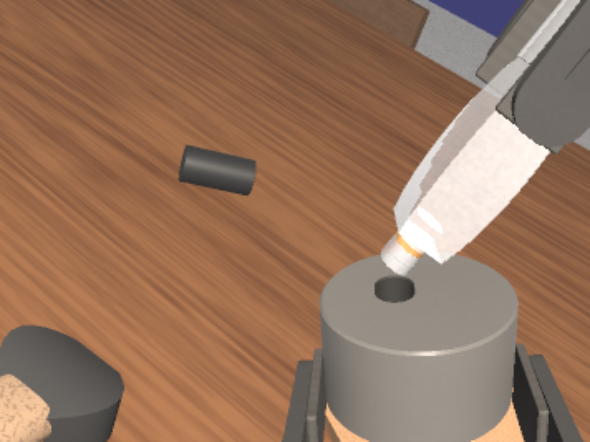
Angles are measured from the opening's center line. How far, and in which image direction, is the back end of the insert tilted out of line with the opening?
39° to the right

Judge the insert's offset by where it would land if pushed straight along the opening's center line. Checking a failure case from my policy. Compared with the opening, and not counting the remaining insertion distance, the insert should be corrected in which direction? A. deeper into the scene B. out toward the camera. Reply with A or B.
B

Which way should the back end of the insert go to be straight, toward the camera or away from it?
Toward the camera, by 9°.
